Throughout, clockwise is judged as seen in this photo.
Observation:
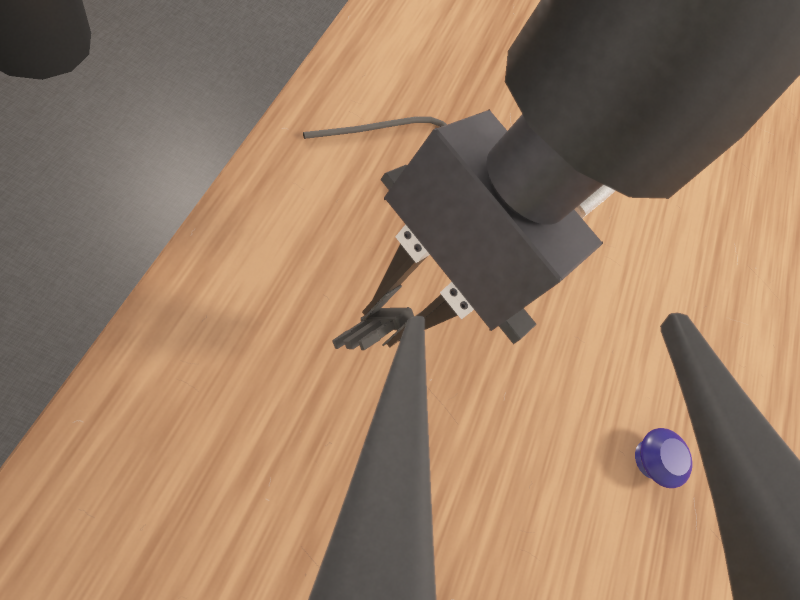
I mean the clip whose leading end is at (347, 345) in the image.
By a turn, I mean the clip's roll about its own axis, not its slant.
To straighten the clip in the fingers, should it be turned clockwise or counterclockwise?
counterclockwise
